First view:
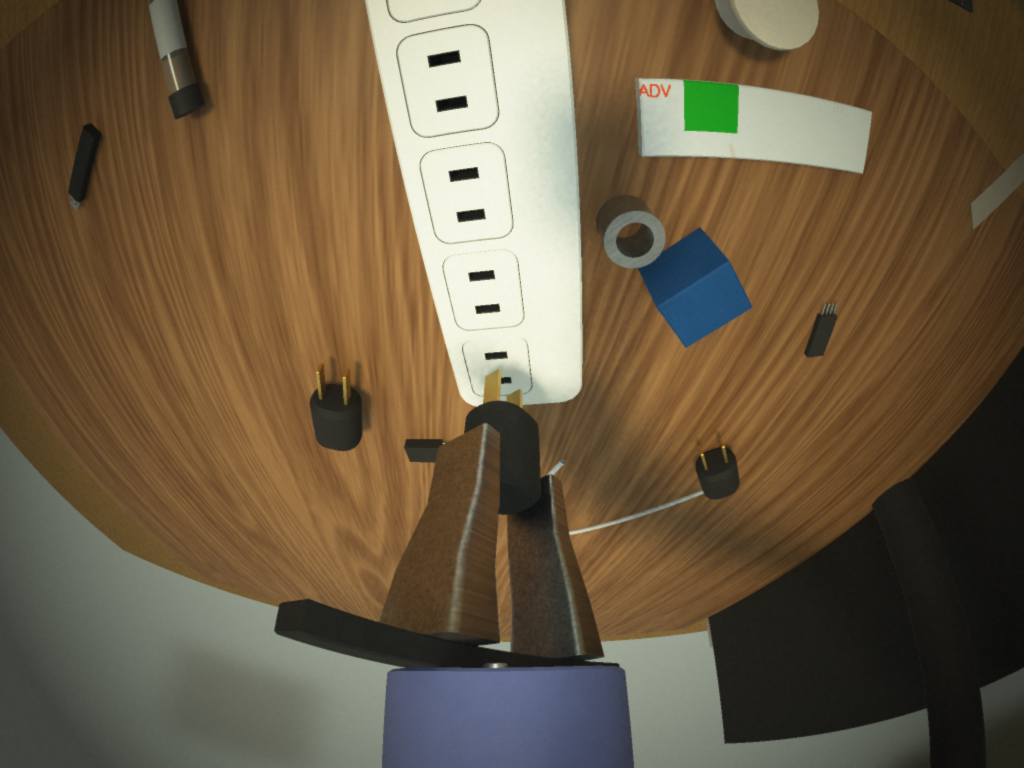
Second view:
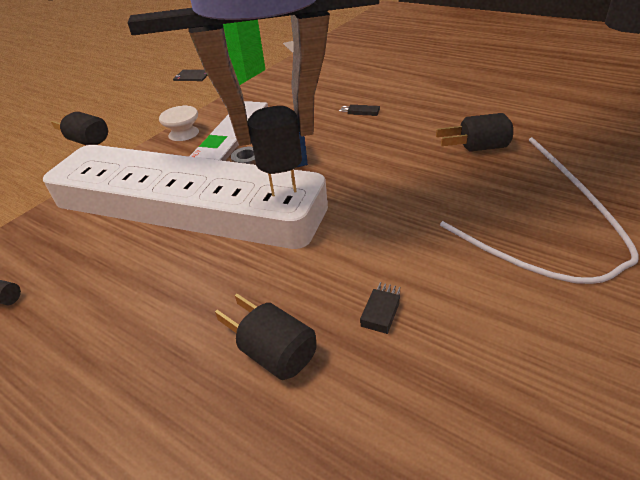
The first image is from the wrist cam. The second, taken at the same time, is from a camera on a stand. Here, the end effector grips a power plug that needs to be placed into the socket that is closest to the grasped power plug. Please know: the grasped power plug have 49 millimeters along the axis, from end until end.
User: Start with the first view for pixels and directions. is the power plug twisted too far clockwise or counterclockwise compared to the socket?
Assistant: counterclockwise
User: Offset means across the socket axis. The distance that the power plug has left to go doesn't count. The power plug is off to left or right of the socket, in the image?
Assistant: Right
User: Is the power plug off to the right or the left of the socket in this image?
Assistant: The right
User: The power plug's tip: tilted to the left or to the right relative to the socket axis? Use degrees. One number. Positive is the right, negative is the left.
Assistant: 0
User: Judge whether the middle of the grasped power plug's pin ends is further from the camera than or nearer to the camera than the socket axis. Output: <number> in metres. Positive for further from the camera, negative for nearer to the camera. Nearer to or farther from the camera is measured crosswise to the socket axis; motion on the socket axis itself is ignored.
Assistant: 0.0035
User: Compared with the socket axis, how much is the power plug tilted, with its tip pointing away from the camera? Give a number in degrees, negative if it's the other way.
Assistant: 0
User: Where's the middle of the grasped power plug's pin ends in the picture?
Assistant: (504, 383)
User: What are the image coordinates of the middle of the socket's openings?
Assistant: (498, 368)
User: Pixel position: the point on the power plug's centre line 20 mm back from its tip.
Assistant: (502, 424)
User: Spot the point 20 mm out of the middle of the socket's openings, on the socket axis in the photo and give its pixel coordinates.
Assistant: (496, 408)
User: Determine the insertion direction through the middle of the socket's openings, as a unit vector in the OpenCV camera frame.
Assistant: [0.01, -0.70, 0.71]
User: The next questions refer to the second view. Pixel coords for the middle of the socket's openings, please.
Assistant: (277, 198)
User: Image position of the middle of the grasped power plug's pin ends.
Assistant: (283, 191)
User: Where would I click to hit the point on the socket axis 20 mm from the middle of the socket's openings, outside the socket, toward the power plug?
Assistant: (272, 169)
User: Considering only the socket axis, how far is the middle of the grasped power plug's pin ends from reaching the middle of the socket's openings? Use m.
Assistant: 0.0040 m
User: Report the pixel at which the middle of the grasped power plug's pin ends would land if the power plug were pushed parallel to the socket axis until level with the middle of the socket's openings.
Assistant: (284, 197)
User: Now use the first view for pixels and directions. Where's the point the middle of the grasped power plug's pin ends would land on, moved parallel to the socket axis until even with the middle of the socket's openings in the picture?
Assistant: (504, 375)
